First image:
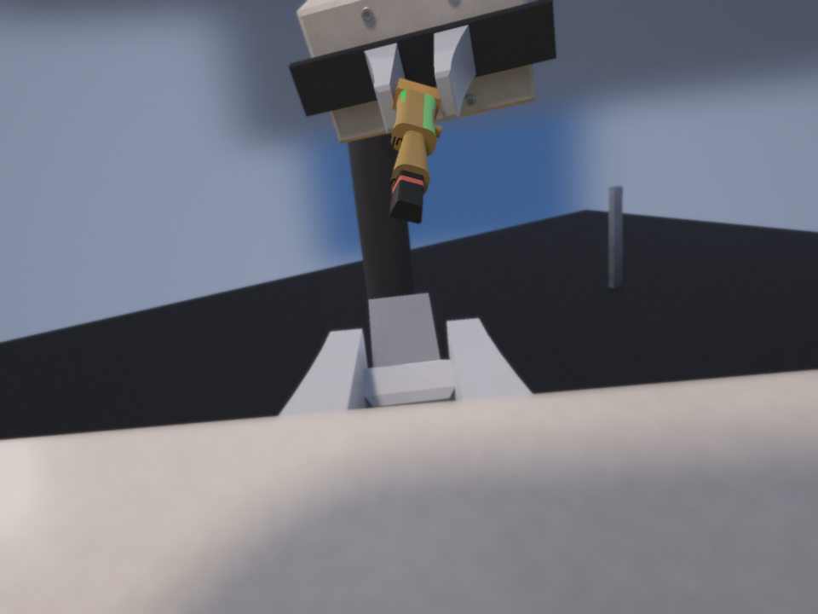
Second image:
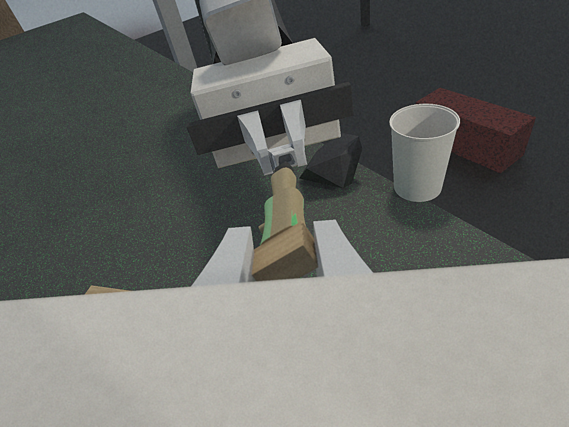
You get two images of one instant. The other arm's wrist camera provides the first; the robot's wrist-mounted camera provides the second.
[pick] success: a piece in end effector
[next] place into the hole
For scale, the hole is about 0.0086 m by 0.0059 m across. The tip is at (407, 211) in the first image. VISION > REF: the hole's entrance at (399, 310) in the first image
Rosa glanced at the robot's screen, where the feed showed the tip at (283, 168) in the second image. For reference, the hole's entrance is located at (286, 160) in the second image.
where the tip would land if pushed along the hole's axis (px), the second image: (277, 161)
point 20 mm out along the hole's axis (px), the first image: (391, 244)
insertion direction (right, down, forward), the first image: [0.10, 0.71, -0.70]

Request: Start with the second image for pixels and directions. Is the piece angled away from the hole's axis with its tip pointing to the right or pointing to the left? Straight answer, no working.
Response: right

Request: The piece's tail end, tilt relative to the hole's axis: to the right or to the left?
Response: left
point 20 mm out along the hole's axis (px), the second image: (290, 164)
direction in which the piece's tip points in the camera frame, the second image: [-0.01, -0.38, 0.92]
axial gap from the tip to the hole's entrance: 30.2 mm

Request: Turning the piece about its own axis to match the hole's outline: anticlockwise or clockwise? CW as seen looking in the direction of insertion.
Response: clockwise

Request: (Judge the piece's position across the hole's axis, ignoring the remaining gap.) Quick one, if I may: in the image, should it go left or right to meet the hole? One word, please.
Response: right

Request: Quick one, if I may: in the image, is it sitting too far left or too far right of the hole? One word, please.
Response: left
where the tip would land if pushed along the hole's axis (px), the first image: (422, 305)
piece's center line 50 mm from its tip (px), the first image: (414, 129)

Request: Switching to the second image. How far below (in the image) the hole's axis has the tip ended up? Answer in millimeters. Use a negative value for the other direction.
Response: 0.5

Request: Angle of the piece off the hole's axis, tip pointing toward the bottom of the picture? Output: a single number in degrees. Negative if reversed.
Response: -9

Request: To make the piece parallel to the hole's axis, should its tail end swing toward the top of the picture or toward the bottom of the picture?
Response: up
